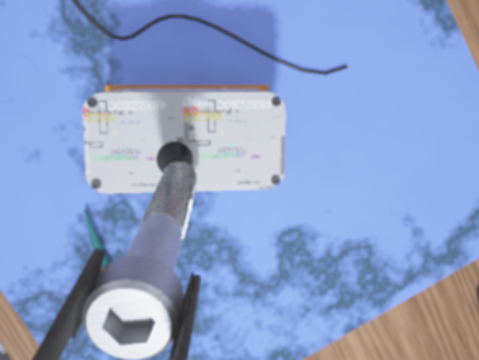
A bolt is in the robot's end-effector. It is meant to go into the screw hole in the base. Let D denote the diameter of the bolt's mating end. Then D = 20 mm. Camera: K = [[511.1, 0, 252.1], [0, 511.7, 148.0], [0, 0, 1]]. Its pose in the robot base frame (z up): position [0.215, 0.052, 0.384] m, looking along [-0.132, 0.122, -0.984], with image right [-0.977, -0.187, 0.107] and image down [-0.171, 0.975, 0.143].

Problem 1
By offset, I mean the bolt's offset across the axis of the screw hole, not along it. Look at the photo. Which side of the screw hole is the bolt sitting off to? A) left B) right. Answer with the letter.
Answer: B
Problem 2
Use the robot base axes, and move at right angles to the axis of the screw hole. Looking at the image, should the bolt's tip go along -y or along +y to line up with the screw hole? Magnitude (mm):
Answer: -y, 7.2 mm
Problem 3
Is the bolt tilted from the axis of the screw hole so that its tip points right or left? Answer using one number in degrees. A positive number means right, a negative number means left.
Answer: +6
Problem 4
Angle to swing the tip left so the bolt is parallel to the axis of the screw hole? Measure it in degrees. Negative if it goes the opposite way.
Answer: +6
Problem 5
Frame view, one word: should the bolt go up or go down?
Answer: up
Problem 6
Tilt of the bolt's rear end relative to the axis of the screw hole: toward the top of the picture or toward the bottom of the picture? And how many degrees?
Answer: down, 11 degrees
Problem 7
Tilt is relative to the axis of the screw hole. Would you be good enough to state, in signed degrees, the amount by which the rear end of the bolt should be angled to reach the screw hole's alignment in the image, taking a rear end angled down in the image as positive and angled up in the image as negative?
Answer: -11°
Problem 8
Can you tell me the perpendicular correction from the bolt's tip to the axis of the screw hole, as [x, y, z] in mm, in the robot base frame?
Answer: [4.8, -7.2, 0.0]
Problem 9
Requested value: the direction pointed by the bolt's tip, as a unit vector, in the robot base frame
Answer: [-0.07, -0.21, -0.98]
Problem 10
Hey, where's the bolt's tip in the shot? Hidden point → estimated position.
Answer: (180, 177)
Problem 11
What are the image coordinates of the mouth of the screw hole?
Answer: (174, 159)
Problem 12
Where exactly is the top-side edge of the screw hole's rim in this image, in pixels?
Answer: (174, 141)
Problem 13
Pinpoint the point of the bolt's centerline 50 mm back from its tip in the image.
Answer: (165, 219)
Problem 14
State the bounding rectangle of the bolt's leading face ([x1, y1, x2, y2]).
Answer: [163, 162, 196, 192]
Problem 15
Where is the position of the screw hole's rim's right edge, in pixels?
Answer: (193, 159)
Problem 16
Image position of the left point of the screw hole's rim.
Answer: (156, 159)
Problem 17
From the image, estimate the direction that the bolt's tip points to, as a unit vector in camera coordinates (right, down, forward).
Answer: [0.00, -0.33, 0.94]
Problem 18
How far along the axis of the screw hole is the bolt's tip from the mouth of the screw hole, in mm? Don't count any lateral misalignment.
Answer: Unclear when looking along the axis: about 0 to 19 mm. A look from the side would settle it.
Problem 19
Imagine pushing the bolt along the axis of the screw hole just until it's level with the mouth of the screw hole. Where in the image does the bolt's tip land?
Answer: (180, 173)
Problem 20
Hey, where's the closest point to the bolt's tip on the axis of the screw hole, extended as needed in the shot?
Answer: (173, 163)
